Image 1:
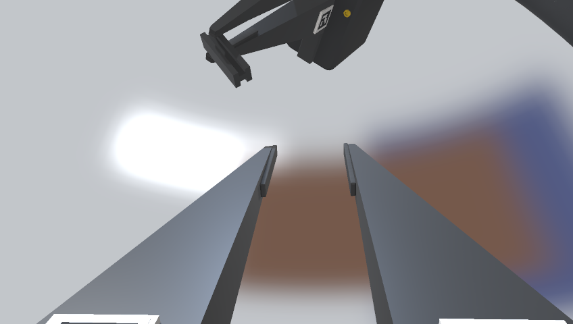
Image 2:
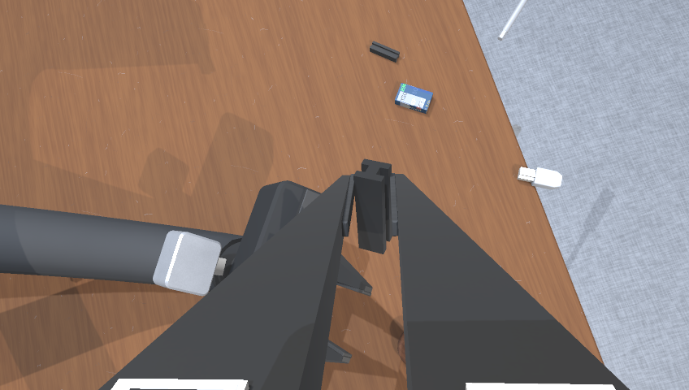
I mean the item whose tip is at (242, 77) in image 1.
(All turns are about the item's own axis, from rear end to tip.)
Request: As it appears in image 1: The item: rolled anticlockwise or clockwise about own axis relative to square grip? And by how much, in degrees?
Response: Anticlockwise, 20°

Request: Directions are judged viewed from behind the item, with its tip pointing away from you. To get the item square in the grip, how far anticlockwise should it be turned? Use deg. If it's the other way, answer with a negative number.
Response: 20

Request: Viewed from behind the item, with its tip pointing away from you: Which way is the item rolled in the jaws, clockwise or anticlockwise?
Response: Clockwise
